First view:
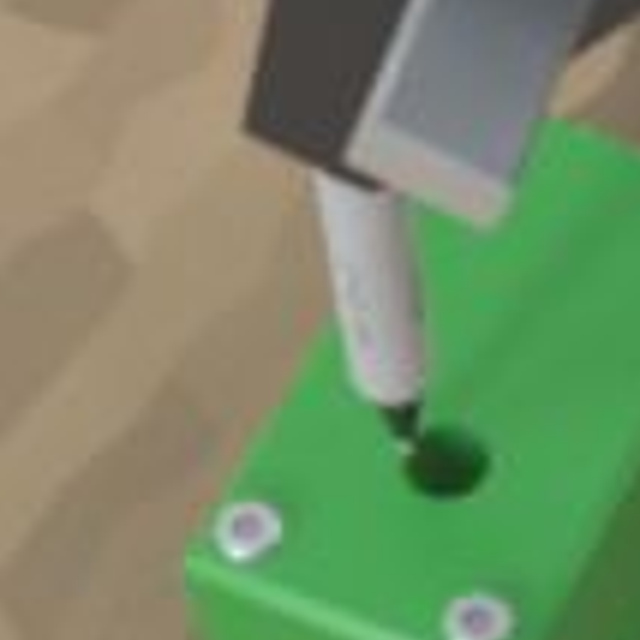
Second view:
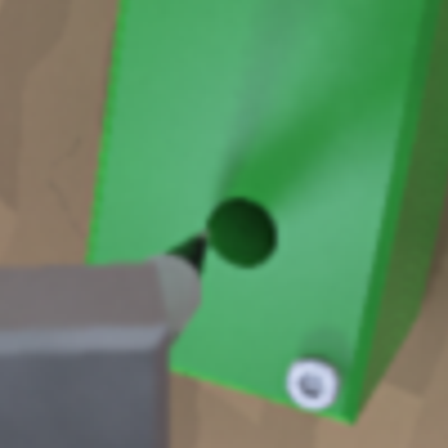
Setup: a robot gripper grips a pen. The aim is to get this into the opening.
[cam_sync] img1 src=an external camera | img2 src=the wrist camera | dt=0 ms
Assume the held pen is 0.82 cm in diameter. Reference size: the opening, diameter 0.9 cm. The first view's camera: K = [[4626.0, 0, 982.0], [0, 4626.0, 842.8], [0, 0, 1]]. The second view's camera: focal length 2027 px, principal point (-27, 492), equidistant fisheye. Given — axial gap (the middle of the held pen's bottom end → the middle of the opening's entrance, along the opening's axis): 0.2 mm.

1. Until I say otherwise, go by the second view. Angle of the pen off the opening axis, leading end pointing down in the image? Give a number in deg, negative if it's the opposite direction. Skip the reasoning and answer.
-1.2
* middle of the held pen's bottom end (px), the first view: (406, 452)
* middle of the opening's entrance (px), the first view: (446, 461)
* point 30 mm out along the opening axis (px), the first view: (410, 298)
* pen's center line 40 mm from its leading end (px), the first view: (372, 243)
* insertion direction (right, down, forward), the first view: [0.01, 0.44, 0.90]
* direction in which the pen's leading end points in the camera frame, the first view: [-0.03, 0.41, 0.91]
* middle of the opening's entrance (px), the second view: (242, 233)
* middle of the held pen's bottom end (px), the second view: (208, 230)
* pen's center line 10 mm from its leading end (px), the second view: (184, 263)
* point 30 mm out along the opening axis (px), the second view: (156, 332)
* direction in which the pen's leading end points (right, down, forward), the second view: [0.36, -0.48, 0.80]
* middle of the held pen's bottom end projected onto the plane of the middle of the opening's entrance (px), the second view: (208, 229)
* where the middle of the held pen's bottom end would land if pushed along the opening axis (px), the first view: (407, 453)
